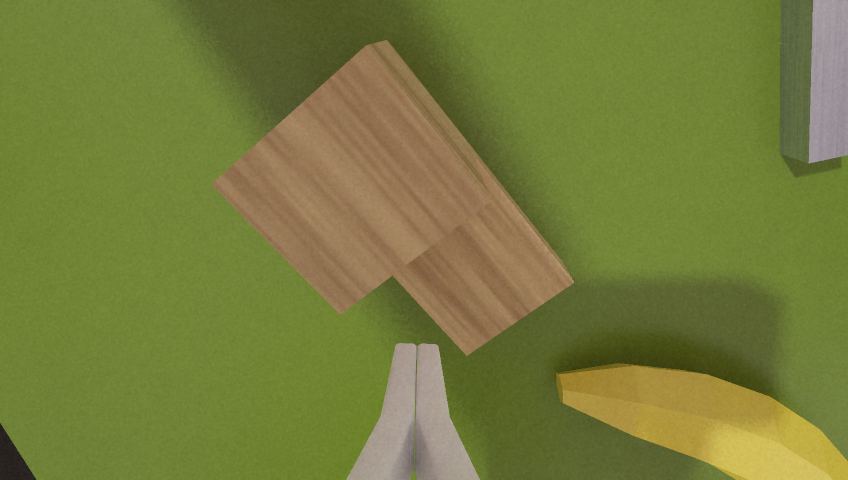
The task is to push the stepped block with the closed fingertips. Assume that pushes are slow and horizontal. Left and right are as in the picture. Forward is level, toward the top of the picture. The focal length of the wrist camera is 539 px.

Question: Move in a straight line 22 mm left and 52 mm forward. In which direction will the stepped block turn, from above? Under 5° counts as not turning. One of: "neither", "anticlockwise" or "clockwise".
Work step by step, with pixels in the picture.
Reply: The push goes from [416, 374] to [310, 170].
In the picture, it goes mostly up.
The center of mass is at [397, 187]. Projected to the push's height, it's at [391, 226].
The push's line passes left of the center of mass.
Pushing up, left of the center of mass, turns it clockwise.
Answer: clockwise
